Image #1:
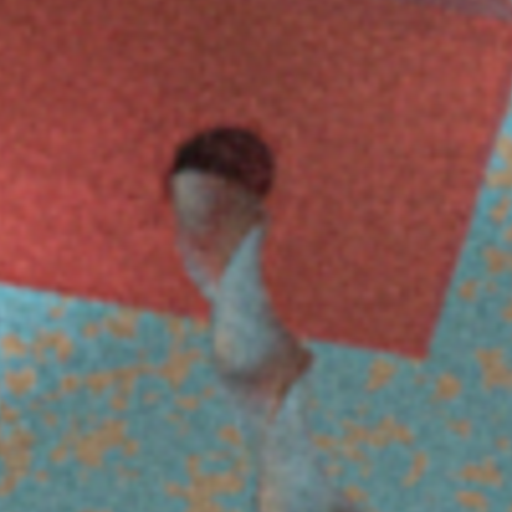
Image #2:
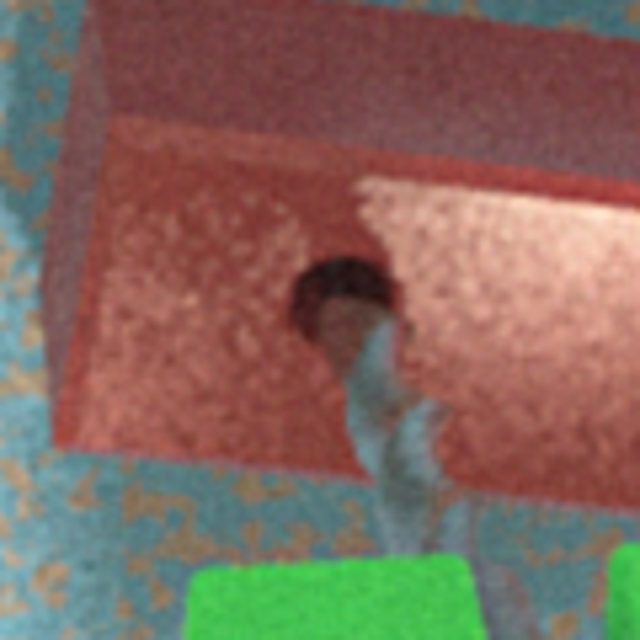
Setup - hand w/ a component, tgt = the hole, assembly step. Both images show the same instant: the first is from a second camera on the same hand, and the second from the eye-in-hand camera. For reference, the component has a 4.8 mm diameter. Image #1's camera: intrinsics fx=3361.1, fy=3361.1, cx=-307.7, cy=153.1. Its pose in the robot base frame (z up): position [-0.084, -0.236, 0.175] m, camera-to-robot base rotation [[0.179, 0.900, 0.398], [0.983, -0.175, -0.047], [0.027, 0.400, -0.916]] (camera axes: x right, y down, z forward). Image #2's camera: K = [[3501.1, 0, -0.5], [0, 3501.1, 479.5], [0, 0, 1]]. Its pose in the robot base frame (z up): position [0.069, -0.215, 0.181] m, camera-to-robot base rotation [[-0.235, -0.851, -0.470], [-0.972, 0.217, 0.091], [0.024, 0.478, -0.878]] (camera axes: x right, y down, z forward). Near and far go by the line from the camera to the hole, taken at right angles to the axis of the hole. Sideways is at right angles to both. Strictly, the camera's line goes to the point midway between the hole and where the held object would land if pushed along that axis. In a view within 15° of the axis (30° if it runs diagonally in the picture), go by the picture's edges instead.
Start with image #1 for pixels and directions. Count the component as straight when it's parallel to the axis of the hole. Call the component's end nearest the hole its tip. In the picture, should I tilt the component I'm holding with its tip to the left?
Yes
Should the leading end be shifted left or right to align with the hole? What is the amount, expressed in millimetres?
Right, 1 mm
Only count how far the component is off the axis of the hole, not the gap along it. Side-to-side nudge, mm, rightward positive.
1 mm
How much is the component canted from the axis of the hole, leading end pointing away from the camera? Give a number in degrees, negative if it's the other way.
-7.5
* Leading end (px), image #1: [213, 195]
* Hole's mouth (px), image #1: [225, 178]
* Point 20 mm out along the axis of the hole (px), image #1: [302, 361]
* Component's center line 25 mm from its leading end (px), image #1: [307, 506]
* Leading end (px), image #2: [365, 323]
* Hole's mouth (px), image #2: [343, 309]
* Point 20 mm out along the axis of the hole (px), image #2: [392, 500]
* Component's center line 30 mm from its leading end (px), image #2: [444, 544]
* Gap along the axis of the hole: 2 mm
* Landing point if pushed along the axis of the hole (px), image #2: [361, 307]
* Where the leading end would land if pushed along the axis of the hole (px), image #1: [207, 180]
